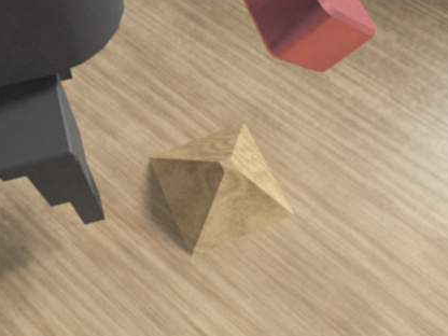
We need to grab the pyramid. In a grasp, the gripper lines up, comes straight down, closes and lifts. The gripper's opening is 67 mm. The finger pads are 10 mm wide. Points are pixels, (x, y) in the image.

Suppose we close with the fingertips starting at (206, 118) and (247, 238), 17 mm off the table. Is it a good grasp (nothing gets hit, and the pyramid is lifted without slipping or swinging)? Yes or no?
No
